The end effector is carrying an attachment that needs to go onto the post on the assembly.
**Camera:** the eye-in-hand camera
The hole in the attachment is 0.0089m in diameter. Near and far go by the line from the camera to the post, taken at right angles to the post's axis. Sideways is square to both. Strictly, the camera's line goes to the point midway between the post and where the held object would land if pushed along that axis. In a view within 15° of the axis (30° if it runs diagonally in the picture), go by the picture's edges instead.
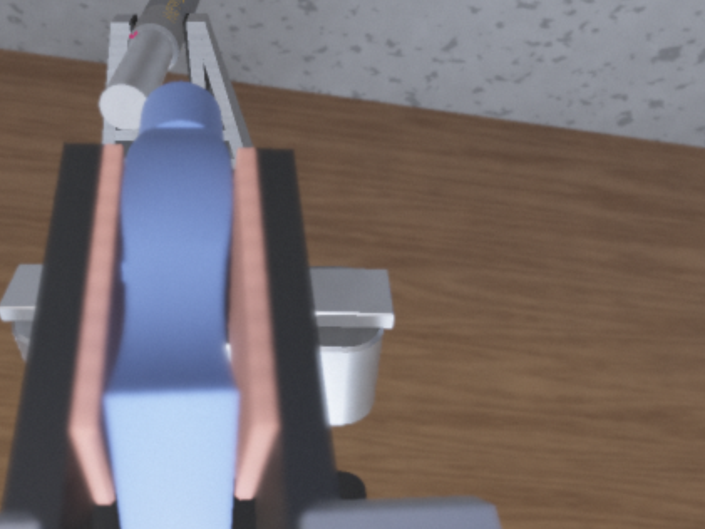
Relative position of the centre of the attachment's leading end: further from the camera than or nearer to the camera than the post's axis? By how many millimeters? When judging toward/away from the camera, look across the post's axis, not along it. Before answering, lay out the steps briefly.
Leading end at (181, 118), post at (124, 107)
Gap along the axis ≈ 7.8 mm
Pushed straight on, it lands at (188, 96)
Its miss has a component of 35.1 px nearer to the camera
Scale that way ≈ 5.2 px/mm
Offset = 35.1 / 5.2 = 6.8 mm
Answer: Nearer, 6.8 mm
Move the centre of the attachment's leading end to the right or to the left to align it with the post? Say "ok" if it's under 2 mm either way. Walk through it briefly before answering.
Leading end at (181, 118), post at (124, 107)
Gap along the axis ≈ 7.8 mm
Pushed straight on, it lands at (188, 96)
Its miss has a component of 54.9 px to the right
Scale that way ≈ 6.02 px/mm
Offset = 54.9 / 6.02 = 9.1 mm
Answer: Left
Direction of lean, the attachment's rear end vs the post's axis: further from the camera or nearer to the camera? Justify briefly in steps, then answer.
Leading end at (181, 118)
50 mm back along its center line: (178, 353)
If it were straight, that would be at (106, 359)
The difference has a component of 25.6 px nearer to the camera
At about 7.01 px/mm, that's 25.6 / 7.01 = 3.7 mm
Its rear end leans asin(3.7 / 50) = 4° that way, so its leading end points further from the camera
Answer: Nearer
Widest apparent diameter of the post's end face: 52 px
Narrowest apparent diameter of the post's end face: 43 px
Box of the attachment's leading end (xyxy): [141, 81, 221, 152]
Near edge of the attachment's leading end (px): (195, 83)
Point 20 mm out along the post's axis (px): (95, 170)
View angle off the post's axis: 30°
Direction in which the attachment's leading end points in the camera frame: [-0.09, -0.58, 0.81]
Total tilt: 8°
